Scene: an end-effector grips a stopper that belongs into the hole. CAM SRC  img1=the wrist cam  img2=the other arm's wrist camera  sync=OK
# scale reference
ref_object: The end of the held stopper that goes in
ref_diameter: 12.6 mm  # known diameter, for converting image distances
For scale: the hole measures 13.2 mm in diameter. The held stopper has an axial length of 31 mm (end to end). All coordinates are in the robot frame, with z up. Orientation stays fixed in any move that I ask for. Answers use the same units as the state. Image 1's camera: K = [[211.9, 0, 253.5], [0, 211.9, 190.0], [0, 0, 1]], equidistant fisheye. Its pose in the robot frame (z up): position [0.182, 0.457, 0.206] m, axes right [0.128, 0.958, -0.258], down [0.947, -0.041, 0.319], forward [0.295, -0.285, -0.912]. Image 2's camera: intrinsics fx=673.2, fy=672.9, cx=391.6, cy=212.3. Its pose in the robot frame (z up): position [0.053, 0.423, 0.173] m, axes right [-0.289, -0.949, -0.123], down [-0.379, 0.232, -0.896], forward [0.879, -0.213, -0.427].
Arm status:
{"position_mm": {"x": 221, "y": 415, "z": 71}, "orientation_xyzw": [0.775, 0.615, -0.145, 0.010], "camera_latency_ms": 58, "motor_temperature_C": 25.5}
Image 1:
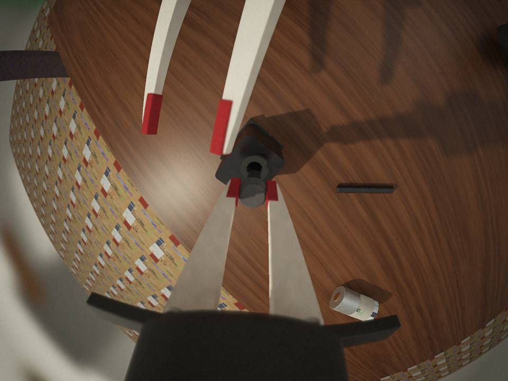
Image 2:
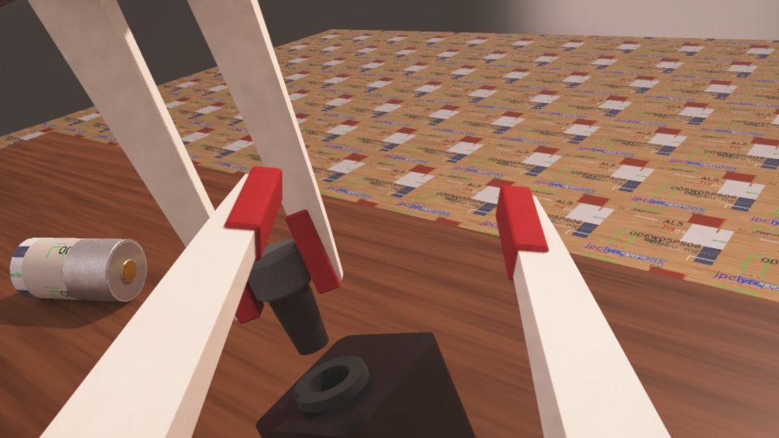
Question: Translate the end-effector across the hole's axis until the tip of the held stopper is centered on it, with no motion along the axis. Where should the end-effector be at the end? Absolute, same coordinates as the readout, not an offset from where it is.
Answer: {"x": 221, "y": 415, "z": 71}
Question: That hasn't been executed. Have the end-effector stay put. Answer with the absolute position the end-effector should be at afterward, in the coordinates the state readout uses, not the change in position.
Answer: {"x": 221, "y": 415, "z": 71}
